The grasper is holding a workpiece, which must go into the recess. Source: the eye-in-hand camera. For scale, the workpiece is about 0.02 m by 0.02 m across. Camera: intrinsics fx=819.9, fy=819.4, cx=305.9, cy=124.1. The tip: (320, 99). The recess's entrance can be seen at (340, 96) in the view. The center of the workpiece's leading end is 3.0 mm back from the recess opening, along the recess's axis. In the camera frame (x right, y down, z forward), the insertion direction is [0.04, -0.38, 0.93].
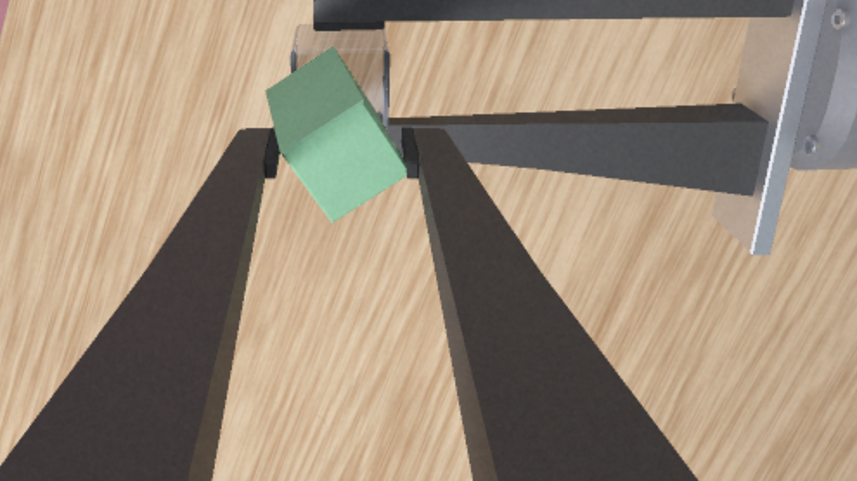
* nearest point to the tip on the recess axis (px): (340, 100)
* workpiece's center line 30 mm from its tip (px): (339, 145)

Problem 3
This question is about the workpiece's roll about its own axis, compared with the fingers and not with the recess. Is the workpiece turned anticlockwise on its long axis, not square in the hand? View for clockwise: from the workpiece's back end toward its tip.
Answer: yes
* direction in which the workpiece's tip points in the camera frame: [-0.13, -0.37, 0.92]
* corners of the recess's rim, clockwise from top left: (295, 54), (385, 53), (383, 136), (297, 137)

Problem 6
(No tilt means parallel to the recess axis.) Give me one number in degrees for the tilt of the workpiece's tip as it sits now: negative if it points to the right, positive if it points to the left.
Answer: +10°

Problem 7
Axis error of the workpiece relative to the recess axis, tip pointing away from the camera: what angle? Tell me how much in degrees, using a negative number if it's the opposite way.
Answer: 1

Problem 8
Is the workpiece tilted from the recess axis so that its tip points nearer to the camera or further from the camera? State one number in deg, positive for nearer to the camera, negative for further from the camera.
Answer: -1
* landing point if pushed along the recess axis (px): (320, 95)

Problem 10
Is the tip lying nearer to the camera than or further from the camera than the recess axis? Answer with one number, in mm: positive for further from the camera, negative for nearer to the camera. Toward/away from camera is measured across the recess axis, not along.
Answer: -0.2
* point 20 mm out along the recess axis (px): (340, 126)
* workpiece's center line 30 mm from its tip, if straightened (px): (317, 147)

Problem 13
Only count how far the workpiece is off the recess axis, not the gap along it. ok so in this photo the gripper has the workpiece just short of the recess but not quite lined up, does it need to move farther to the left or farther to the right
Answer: farther to the right

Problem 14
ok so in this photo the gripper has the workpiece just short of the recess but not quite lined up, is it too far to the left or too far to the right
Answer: too far to the left

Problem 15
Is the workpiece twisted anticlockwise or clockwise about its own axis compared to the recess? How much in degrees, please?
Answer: anticlockwise, 32 degrees
